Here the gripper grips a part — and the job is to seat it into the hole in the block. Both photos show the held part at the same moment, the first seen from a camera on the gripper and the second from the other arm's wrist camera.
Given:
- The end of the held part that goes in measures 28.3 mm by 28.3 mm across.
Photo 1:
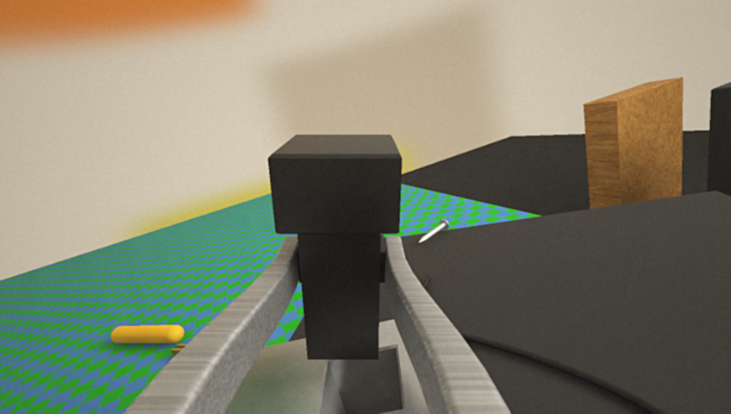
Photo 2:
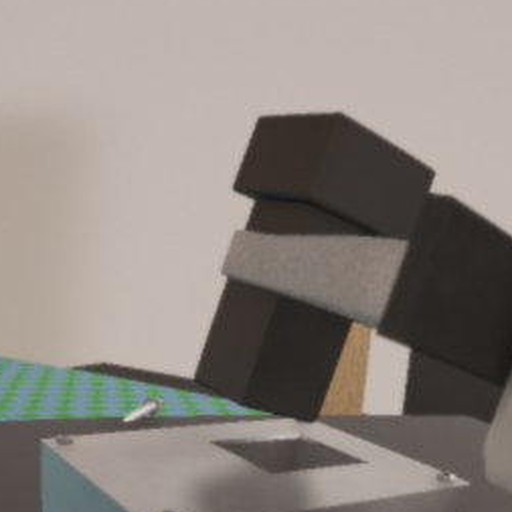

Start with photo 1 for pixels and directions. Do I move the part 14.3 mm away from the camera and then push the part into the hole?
No. That move goes the wrong way. Tilt the part's upper end 12.7° left and 8.1° away from the camera, pivoting on its tip. Shift the part 14.3 mm towards the camera. Then guide it straight in.
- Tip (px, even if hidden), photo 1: (345, 336)
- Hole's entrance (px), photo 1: (360, 380)
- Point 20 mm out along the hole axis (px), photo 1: (347, 340)
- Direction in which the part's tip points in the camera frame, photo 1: [0.00, 0.93, 0.36]
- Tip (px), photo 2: (253, 402)
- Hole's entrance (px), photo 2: (287, 451)
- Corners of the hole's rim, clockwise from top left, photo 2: (212, 441), (298, 434), (364, 462), (273, 472)
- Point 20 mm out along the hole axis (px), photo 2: (293, 384)
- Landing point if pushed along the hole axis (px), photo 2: (250, 440)
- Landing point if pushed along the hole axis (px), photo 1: (352, 358)

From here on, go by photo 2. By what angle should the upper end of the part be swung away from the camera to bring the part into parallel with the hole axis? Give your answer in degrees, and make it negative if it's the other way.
-4.9
